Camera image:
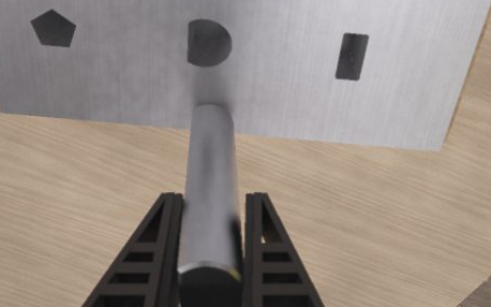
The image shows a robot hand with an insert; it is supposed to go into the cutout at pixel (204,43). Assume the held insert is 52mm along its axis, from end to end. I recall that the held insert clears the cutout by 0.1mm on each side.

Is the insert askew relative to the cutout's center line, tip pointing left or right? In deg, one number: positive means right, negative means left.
-4
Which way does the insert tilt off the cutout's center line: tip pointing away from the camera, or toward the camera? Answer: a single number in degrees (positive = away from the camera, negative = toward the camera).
12
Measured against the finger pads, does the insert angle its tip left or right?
Left
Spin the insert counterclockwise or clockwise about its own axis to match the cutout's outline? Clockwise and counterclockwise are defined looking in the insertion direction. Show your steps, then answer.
Across its tip, its midline runs from (189, 128) to (226, 125)
Matched to the cutout, that would run from (189, 126) to (226, 127)
So it's rolled about 6° counterclockwise
=> Clockwise
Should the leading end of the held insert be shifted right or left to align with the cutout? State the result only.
Left
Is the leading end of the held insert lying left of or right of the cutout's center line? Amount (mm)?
5.1 mm right
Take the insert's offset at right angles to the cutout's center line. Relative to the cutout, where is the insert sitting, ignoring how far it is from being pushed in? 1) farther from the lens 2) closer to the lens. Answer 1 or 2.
1
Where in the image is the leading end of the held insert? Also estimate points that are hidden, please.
(208, 126)
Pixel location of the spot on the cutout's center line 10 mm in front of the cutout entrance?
(198, 67)
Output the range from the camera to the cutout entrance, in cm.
12.0 cm
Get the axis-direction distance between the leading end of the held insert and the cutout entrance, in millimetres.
1.6
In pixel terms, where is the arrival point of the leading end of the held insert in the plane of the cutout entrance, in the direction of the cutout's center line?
(208, 122)
